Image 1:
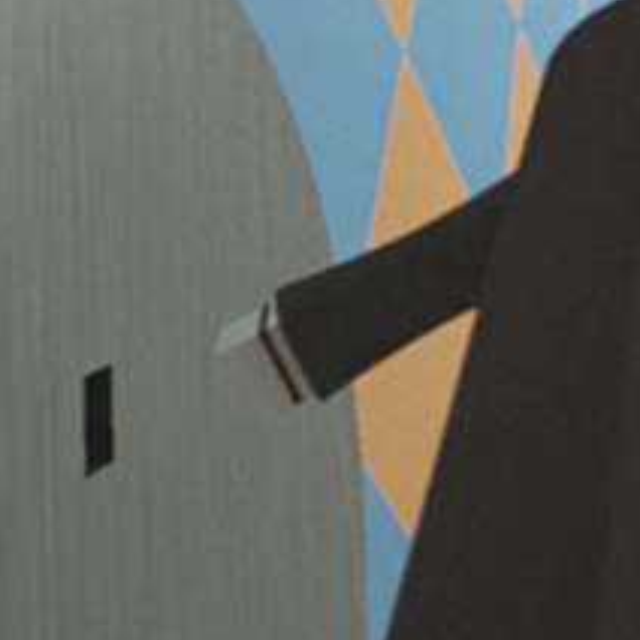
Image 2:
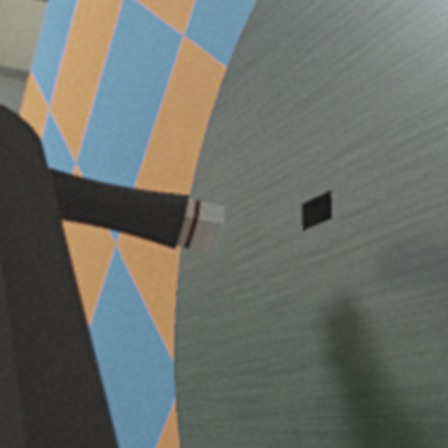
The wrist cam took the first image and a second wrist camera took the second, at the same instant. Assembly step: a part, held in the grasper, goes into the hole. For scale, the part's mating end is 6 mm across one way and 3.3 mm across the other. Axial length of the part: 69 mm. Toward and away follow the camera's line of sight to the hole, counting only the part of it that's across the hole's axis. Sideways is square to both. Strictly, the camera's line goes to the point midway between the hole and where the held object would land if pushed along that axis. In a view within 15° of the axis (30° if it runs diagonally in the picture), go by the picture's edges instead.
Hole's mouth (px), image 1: [98, 419]
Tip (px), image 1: [235, 378]
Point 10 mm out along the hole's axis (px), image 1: [228, 401]
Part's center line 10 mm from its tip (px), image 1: [368, 308]
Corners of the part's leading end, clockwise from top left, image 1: [220, 328], [256, 398], [251, 428], [213, 356]
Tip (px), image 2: [219, 230]
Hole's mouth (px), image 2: [316, 211]
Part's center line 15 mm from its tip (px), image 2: [106, 206]
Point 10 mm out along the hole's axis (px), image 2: [246, 198]
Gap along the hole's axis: 1.27 cm
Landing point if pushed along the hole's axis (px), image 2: [307, 245]
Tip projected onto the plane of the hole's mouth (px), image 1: [65, 402]
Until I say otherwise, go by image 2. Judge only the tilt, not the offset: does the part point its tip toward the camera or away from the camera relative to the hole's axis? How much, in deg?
19.4° toward
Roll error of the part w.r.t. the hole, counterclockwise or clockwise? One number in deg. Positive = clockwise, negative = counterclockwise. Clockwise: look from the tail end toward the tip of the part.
-24.4
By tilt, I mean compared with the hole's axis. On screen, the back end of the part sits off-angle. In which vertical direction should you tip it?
Down
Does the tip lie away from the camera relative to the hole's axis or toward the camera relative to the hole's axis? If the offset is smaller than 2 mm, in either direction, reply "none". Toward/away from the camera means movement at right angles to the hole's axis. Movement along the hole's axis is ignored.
none
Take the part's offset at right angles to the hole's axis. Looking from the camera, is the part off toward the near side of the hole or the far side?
Far side
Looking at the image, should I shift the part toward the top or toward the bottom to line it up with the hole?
Shift it toward the top of the image.
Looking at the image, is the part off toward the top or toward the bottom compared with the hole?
It's off toward the bottom of the image.
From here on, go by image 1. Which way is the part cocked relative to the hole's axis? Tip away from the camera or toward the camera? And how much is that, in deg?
5.7° toward
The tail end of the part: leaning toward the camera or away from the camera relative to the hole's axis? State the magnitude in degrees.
5.7° away
